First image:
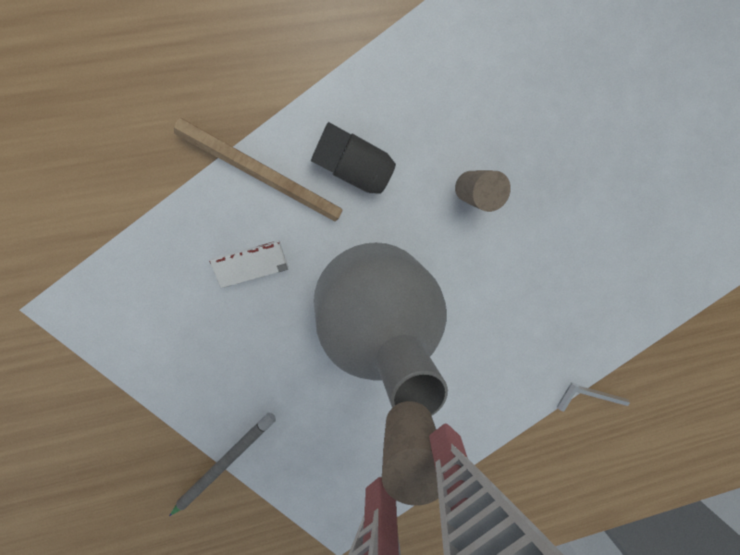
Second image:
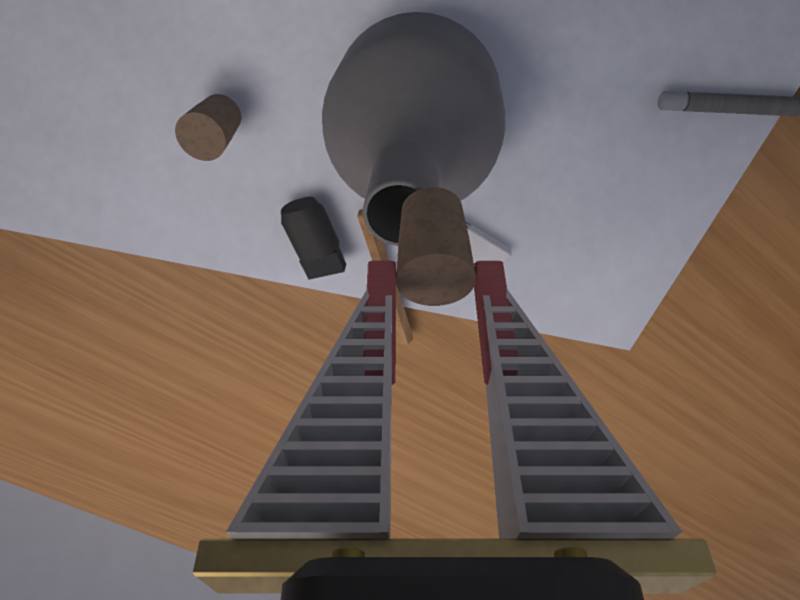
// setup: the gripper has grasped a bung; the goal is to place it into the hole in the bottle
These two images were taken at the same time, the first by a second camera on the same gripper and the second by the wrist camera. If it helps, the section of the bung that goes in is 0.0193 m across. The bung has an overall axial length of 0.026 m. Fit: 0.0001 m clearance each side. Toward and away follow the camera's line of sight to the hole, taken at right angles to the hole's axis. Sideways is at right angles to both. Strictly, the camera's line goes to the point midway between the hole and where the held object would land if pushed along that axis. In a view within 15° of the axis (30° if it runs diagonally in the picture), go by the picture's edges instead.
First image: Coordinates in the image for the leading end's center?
(409, 422)

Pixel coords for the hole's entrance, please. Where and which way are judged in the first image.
(420, 397)

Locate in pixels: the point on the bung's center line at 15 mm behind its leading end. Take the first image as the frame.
(412, 450)

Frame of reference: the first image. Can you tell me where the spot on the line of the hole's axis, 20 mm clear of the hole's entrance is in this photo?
(439, 437)

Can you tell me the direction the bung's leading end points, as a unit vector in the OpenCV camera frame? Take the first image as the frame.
[0.03, -0.24, 0.97]

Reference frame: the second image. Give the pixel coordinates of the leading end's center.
(432, 210)

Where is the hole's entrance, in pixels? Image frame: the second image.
(399, 215)

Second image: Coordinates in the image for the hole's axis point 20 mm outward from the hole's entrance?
(393, 253)

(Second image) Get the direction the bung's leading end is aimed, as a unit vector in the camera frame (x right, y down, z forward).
[0.00, -0.78, 0.62]

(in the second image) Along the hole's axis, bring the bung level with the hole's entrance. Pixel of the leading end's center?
(432, 207)

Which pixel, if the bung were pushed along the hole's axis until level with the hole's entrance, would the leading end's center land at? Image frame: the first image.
(407, 418)

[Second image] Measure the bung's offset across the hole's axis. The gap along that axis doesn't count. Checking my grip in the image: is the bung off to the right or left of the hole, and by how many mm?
Right, 9 mm

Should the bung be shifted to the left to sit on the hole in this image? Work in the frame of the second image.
Yes

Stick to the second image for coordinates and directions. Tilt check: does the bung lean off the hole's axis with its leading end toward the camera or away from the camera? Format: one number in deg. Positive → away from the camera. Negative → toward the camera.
-12

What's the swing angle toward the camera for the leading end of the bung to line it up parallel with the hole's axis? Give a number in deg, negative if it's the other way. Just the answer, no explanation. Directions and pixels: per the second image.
-12

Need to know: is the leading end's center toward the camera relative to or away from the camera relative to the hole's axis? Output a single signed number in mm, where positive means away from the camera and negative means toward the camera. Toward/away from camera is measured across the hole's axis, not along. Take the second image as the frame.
-4

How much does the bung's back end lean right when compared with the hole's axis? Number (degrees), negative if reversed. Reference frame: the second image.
+5

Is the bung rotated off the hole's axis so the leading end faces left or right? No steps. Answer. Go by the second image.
left
